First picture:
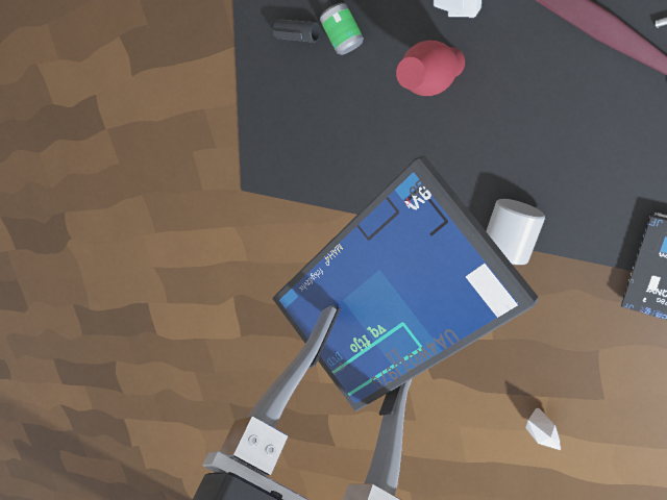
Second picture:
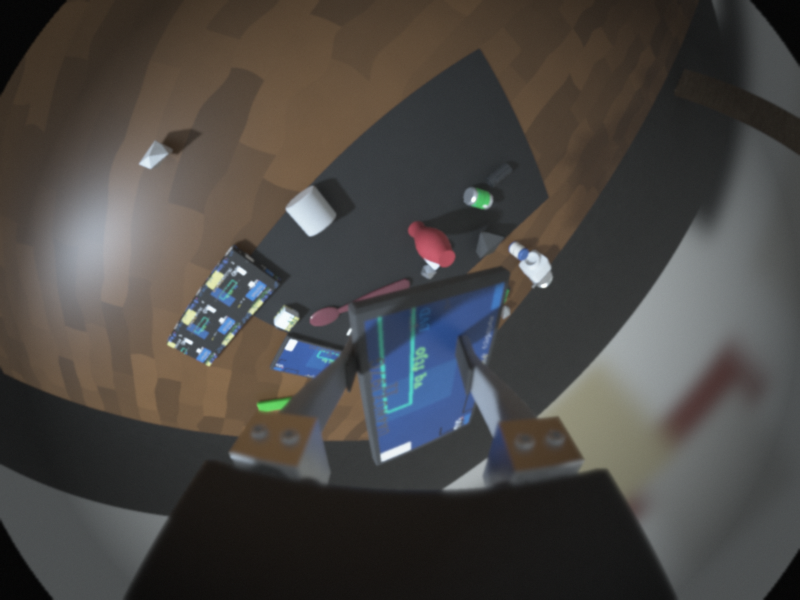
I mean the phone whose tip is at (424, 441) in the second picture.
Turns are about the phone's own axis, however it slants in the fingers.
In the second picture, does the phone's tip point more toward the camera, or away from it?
Away
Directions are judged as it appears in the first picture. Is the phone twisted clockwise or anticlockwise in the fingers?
Clockwise
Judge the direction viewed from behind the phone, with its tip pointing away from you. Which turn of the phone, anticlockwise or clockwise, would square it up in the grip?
Clockwise
